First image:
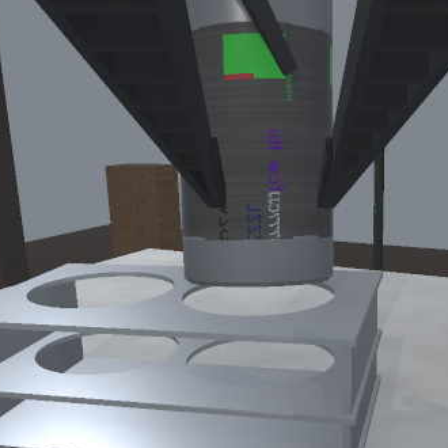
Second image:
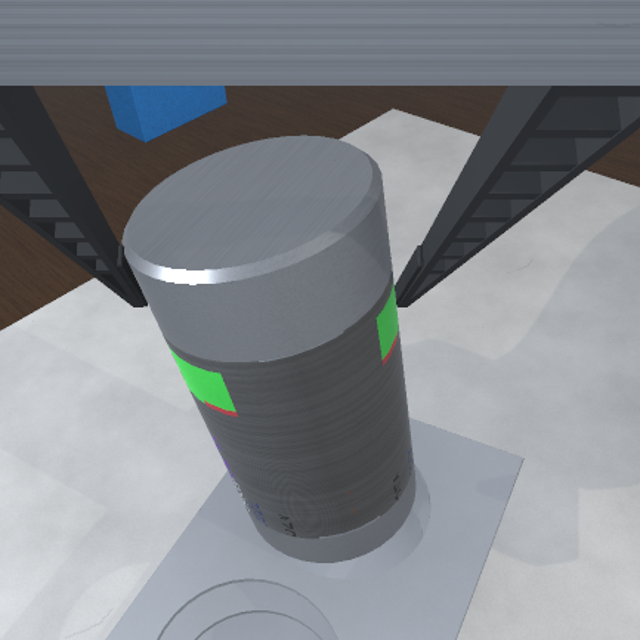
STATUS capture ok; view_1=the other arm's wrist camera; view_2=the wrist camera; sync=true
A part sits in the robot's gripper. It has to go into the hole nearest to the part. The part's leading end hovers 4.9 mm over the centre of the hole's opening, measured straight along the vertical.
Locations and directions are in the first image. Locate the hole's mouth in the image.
(258, 293)
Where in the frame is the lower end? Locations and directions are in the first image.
(258, 279)
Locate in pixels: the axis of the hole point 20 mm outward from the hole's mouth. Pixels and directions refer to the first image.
(256, 247)
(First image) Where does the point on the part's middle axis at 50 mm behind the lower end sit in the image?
(256, 162)
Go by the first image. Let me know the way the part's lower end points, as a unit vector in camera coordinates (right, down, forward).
[0.02, 0.99, 0.14]
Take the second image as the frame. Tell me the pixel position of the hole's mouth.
(343, 498)
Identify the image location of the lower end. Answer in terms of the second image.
(330, 488)
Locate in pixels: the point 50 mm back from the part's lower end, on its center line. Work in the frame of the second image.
(304, 400)
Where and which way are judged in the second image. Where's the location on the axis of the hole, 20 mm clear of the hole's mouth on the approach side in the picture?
(343, 469)
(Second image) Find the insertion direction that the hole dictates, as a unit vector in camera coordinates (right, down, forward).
[0.10, 0.65, 0.75]
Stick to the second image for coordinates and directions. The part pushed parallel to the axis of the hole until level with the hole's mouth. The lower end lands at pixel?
(330, 495)
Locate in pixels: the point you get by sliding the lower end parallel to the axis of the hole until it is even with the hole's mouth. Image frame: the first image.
(259, 290)
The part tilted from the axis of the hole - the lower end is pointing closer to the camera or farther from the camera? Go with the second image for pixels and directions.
Closer
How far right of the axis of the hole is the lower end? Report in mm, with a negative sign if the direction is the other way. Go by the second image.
-5.0
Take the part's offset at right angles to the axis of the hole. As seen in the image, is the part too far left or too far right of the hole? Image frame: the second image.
Too far left
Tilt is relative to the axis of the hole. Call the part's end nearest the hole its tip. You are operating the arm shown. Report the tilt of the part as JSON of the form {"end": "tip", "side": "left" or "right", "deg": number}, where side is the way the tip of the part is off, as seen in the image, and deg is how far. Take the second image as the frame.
{"end": "tip", "side": "right", "deg": 7.9}
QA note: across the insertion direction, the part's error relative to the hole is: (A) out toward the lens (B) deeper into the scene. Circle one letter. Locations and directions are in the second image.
B
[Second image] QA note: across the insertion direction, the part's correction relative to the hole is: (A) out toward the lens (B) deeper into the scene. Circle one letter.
A
